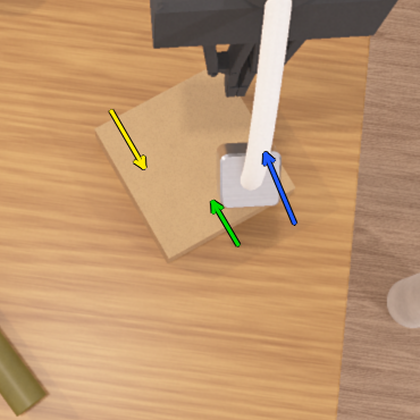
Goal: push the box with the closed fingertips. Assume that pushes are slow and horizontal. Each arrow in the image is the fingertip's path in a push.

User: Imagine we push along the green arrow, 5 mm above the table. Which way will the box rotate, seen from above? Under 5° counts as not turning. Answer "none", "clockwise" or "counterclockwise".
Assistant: none
